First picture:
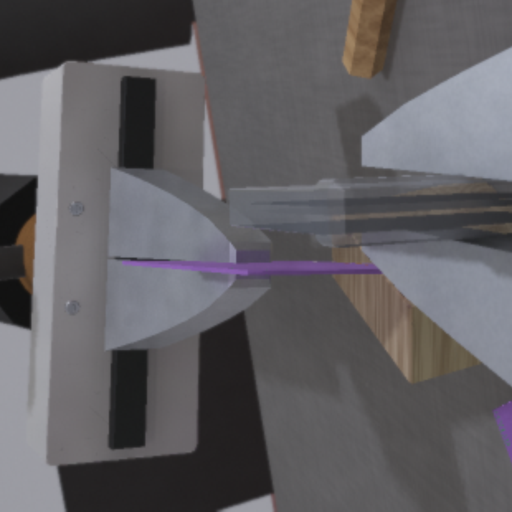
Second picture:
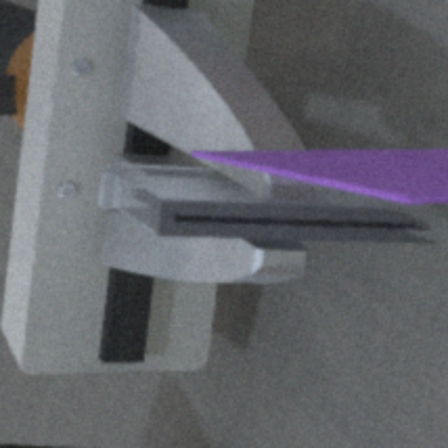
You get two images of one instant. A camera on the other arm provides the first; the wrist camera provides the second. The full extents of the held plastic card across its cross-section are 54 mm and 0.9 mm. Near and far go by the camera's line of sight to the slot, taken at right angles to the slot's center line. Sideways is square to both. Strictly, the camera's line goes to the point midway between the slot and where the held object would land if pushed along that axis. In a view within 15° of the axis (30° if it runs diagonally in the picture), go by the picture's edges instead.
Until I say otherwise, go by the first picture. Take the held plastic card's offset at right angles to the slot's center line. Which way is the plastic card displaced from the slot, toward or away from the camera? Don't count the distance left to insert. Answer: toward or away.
away
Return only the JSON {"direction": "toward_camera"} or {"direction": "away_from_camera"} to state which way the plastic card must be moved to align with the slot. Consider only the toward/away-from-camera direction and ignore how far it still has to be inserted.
{"direction": "toward_camera"}
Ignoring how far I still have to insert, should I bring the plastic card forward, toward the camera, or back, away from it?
I should bring it forward.
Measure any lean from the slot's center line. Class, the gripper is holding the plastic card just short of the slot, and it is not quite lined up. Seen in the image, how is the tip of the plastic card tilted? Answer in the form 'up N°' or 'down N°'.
up 3°
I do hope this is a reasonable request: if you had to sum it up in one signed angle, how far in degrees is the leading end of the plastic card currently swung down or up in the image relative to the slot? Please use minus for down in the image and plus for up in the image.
+3°
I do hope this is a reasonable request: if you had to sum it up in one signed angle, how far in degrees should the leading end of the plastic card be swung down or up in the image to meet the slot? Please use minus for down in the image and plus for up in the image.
-3°
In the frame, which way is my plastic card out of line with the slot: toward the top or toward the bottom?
bottom
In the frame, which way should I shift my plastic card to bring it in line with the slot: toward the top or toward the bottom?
top
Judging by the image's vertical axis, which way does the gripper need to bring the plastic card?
Up
